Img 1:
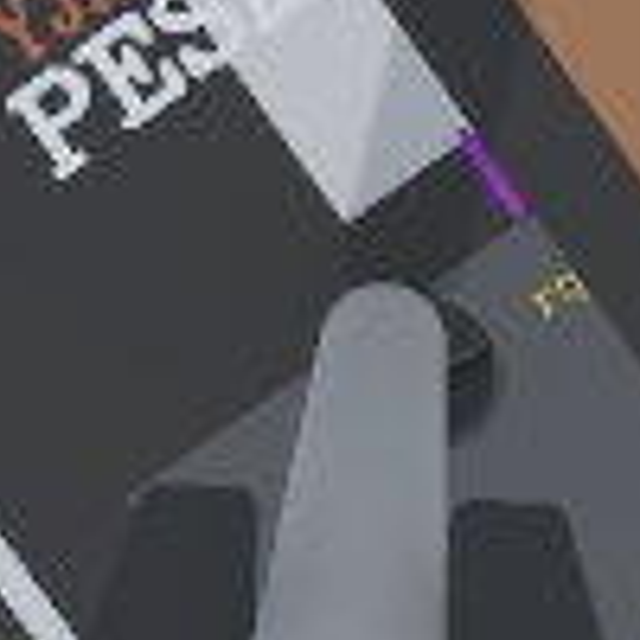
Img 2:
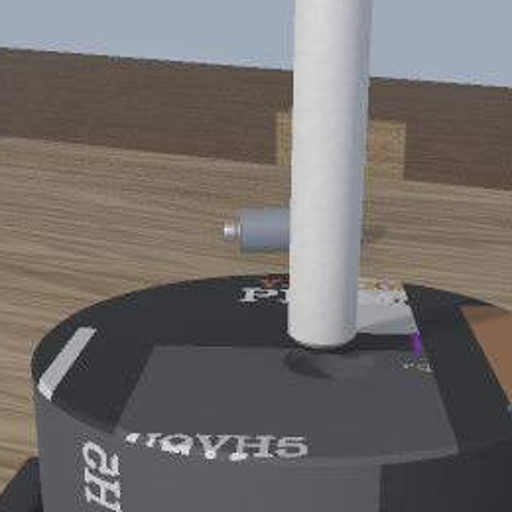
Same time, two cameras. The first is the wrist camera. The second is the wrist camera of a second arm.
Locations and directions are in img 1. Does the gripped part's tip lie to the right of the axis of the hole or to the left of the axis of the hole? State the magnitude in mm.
Left, 1.9 mm

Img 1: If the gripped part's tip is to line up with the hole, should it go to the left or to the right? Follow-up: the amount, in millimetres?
Right, 1.9 mm

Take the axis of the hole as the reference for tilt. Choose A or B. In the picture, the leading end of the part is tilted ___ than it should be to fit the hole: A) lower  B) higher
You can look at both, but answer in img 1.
B

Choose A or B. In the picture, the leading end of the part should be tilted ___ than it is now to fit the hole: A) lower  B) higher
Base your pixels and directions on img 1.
A

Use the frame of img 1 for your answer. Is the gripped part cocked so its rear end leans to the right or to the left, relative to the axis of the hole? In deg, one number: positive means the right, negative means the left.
1

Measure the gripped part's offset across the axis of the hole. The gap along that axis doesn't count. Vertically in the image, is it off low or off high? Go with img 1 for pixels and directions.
High

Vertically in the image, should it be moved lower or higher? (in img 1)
Lower
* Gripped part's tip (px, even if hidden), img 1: x=383, y=342
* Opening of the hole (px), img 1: x=424, y=370
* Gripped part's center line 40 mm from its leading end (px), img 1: x=358, y=566
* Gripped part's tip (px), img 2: x=321, y=337
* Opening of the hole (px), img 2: x=329, y=361
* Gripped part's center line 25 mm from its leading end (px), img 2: x=332, y=39
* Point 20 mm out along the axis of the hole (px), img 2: x=337, y=125
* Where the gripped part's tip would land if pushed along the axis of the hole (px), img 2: x=321, y=352
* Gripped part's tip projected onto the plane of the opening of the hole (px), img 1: x=384, y=338

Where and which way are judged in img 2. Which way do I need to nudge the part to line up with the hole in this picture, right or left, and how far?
Right, 0.7 mm
